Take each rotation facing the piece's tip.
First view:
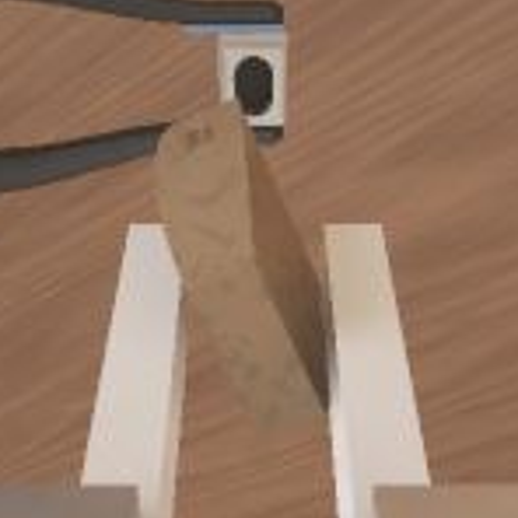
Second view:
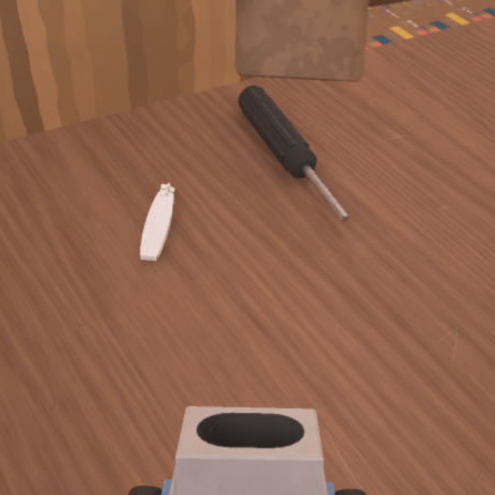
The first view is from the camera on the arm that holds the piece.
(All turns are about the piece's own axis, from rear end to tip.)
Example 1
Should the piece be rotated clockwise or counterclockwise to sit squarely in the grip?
Counterclockwise
